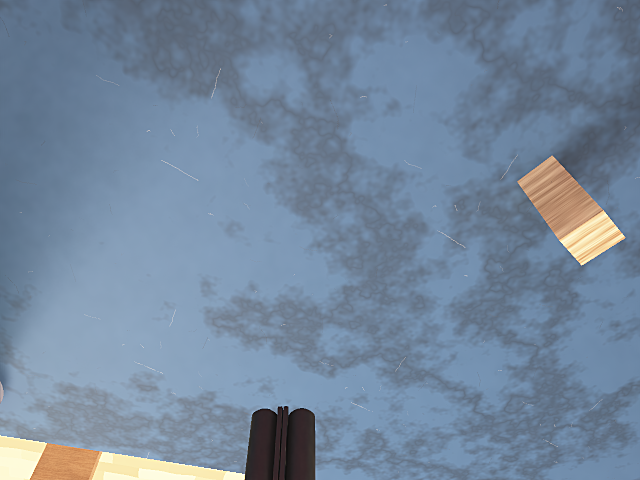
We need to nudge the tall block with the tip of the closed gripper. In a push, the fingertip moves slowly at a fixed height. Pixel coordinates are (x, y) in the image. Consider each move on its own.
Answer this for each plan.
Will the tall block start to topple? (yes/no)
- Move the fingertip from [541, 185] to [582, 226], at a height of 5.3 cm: yes
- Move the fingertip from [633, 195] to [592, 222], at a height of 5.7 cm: yes
